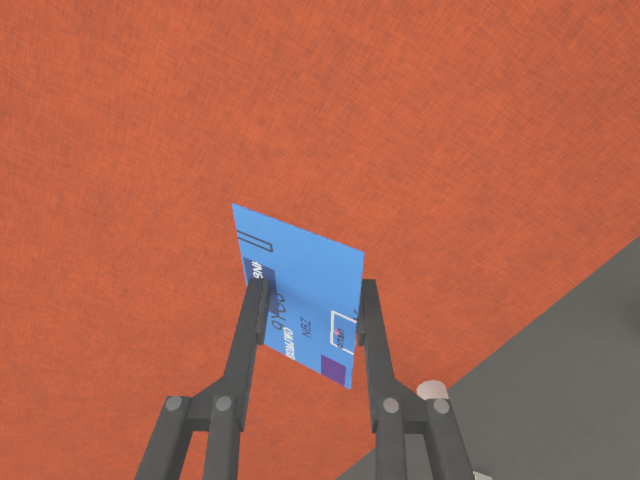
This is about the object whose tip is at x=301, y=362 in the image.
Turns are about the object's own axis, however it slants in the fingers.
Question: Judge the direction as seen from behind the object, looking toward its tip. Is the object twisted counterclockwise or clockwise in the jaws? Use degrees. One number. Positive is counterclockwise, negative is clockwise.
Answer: -30
